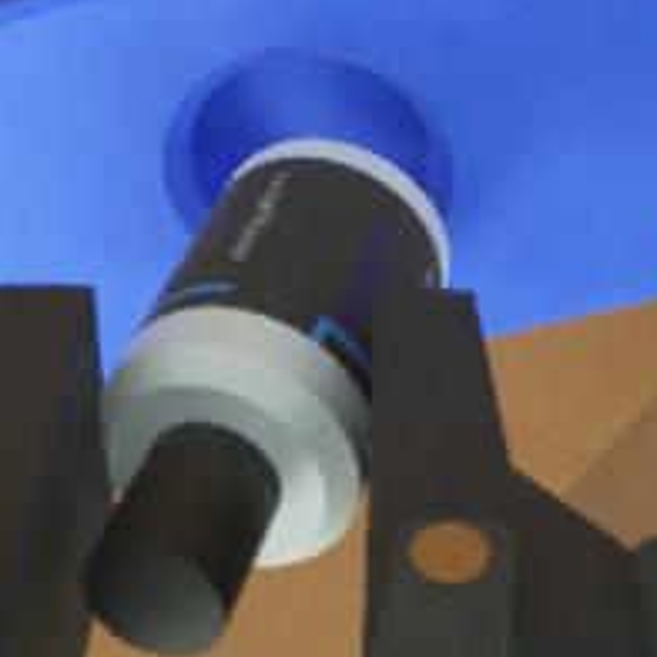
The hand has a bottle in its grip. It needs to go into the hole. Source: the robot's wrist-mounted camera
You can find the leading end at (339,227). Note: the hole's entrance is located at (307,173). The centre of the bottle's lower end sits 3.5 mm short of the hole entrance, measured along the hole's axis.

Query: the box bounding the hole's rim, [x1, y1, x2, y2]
[184, 67, 432, 273]
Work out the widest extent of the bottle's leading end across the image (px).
190 px
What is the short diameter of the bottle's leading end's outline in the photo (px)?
148 px
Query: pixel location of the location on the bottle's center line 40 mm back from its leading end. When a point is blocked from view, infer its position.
(172,562)
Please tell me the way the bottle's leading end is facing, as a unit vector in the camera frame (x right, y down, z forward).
[0.26, -0.44, 0.86]
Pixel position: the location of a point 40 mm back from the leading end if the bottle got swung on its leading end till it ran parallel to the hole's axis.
(287,578)
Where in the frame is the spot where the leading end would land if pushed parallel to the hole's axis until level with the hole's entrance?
(343,204)
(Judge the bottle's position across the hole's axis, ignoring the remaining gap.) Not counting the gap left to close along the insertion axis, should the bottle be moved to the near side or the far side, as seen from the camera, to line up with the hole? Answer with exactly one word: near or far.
near
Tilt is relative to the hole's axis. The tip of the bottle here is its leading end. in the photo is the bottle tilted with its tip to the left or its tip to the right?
right
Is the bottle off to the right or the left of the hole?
It's off to the right.
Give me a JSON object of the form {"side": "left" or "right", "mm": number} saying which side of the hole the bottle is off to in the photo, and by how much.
{"side": "right", "mm": 3.6}
